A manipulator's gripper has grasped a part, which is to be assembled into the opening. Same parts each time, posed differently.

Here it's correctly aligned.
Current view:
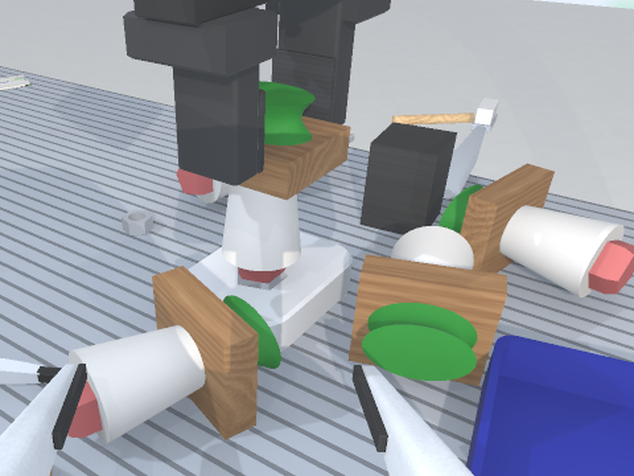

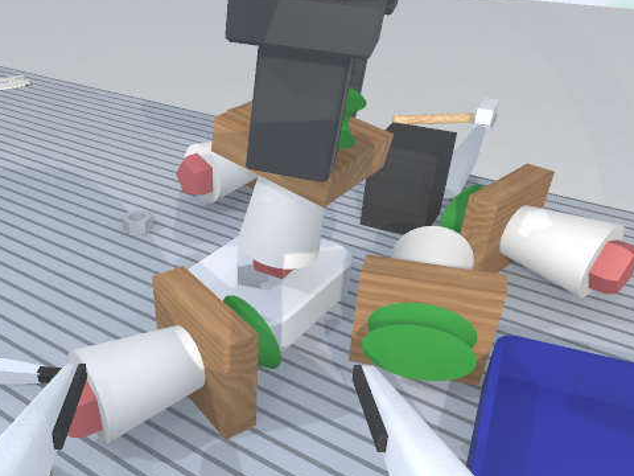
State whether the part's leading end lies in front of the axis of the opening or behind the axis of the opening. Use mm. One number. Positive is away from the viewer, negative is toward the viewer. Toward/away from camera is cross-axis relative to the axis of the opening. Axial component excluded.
-2.9
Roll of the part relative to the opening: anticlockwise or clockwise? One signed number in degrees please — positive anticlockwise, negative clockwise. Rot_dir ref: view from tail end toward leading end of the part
-1
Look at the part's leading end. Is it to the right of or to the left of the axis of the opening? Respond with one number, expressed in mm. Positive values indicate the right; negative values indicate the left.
4.9
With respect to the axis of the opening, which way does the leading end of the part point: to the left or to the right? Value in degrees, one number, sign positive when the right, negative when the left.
-8
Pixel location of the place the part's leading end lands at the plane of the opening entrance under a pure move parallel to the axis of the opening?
(273, 279)

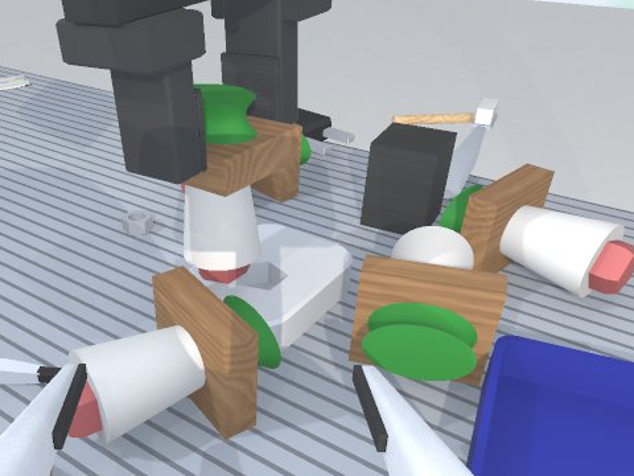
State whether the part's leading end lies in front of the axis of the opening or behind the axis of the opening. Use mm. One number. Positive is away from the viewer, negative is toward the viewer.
0.9
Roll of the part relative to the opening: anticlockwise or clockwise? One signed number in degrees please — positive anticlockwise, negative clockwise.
-5
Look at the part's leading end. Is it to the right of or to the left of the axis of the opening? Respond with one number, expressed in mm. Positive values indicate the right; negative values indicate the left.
-14.0
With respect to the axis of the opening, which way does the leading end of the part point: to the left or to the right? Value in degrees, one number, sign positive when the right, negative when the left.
3
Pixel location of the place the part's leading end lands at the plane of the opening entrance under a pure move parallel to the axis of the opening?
(223, 274)

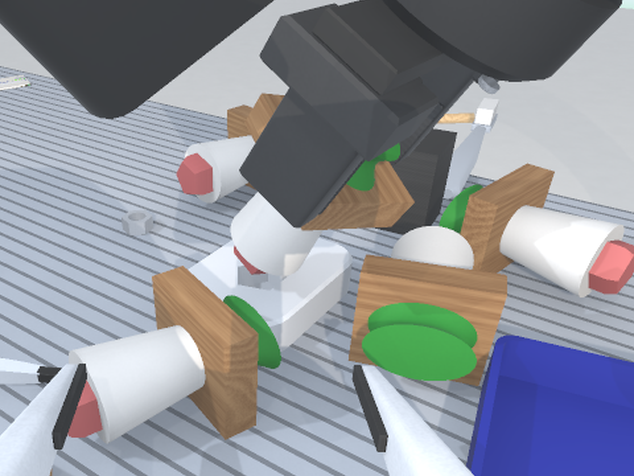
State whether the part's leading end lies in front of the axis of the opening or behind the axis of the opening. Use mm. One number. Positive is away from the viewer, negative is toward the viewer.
-4.6
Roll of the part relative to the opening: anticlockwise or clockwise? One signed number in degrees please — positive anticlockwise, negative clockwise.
-24
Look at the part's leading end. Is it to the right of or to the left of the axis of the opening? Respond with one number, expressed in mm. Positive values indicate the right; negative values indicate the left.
-2.0
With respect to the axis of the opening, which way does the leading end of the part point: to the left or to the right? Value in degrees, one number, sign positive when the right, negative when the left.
-26
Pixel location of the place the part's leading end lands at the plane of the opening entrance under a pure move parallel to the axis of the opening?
(254, 282)

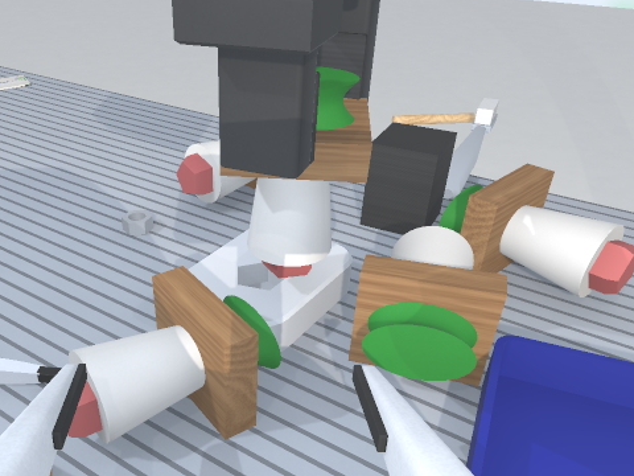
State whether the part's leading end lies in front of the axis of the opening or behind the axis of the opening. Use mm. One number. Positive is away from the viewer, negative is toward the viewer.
-7.2
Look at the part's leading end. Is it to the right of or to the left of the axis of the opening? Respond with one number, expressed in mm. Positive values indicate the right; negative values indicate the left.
9.8
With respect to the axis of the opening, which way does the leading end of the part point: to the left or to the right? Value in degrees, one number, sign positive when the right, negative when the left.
-1
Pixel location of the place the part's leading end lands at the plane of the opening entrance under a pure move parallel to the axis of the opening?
(286, 286)

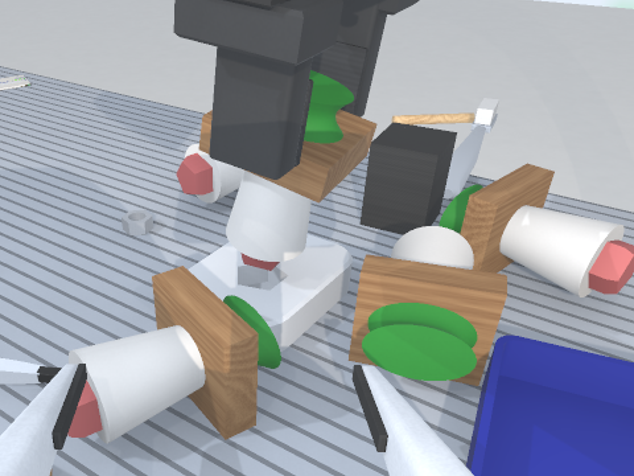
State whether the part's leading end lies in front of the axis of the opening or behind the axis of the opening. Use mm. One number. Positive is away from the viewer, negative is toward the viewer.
0.1
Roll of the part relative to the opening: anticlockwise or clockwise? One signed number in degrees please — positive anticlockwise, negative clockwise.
6
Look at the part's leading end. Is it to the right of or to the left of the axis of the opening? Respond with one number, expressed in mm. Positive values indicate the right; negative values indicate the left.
0.1
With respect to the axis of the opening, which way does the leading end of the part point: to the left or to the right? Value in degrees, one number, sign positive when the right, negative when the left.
-9
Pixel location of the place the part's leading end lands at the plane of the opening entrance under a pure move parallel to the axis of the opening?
(260, 275)

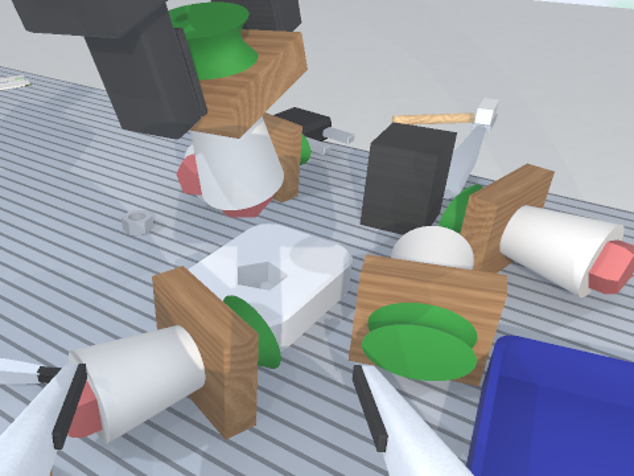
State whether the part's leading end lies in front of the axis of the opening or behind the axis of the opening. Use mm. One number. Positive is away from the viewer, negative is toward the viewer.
3.6
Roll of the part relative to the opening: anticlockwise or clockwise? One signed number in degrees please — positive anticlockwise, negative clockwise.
0
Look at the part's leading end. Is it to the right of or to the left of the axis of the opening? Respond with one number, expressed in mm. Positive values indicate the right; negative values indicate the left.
-5.0
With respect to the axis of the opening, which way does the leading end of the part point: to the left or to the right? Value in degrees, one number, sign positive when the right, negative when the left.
13
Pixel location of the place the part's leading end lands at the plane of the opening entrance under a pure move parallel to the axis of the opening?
(247, 270)
